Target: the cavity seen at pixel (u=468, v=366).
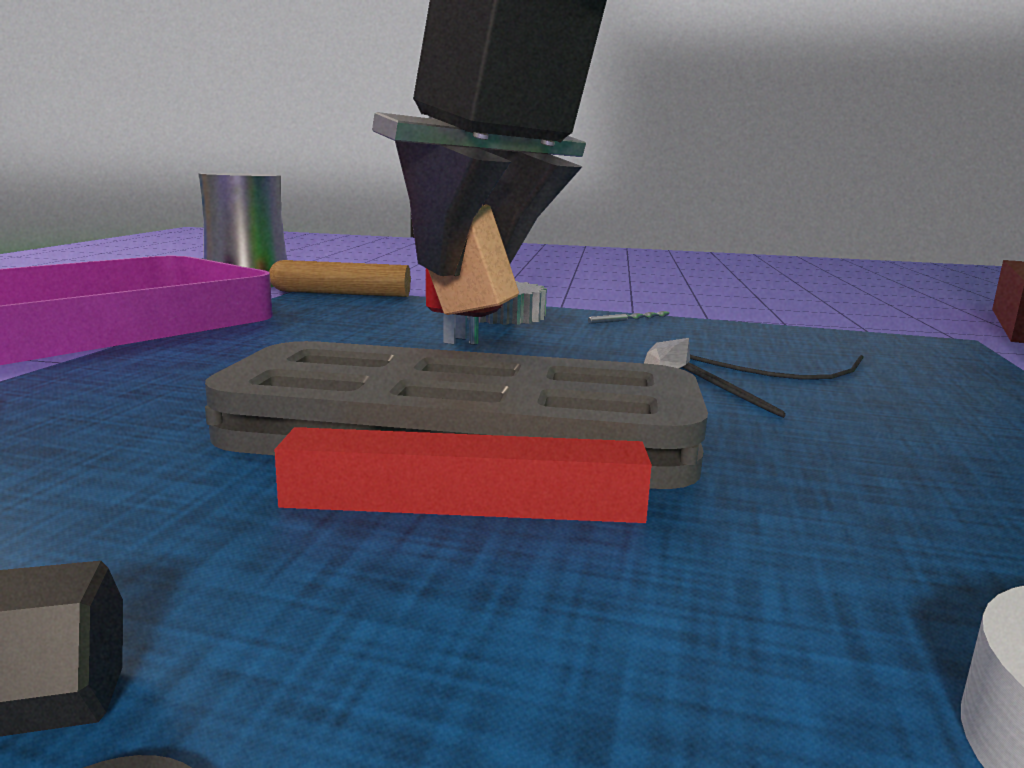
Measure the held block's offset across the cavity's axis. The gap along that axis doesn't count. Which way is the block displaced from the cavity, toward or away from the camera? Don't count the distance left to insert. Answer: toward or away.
away

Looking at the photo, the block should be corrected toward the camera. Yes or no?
Yes

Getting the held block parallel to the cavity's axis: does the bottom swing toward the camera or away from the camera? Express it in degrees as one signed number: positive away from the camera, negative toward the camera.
+3

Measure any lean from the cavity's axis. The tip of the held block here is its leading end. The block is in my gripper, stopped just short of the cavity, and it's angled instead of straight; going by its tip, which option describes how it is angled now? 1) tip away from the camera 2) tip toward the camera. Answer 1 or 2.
2

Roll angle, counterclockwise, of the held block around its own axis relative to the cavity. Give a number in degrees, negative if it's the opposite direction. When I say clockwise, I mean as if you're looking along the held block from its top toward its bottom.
-34

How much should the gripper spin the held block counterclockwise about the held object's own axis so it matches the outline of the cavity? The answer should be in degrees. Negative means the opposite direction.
+34

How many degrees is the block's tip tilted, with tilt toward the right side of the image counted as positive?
20°

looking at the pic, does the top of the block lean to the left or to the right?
left

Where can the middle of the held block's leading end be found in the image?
(481, 305)

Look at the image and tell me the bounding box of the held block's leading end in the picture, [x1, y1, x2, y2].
[447, 295, 517, 315]

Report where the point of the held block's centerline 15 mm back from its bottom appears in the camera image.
(468, 268)

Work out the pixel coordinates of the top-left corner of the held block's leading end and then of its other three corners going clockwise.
(447, 315), (465, 306), (517, 295), (499, 305)

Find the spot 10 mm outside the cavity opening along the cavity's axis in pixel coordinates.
(468, 339)

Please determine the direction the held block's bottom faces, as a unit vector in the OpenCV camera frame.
[0.32, 0.92, 0.25]

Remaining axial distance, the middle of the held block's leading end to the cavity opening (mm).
19 mm

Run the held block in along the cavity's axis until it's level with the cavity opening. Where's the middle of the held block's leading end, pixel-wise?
(480, 354)
